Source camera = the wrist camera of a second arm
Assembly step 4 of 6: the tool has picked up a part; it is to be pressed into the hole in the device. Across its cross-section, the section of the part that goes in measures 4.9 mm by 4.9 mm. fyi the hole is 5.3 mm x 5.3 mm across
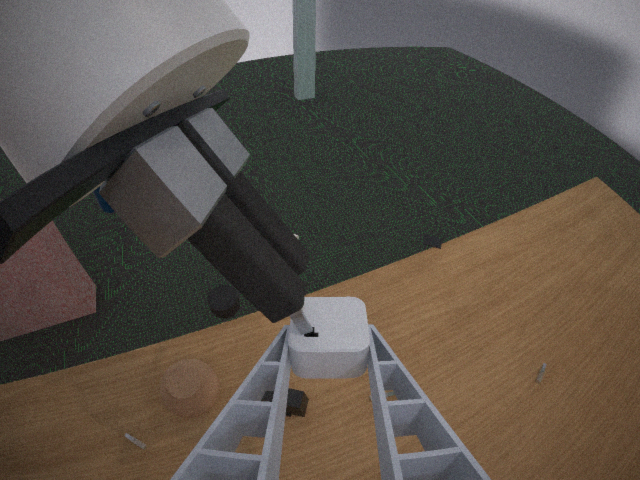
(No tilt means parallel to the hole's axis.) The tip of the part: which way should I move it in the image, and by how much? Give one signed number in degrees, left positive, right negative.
21.6°
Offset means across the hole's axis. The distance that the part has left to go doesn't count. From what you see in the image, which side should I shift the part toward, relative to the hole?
The right
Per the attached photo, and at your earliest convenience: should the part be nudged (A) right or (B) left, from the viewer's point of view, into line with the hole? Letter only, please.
A
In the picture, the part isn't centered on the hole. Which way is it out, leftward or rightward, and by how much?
Leftward, 2 mm
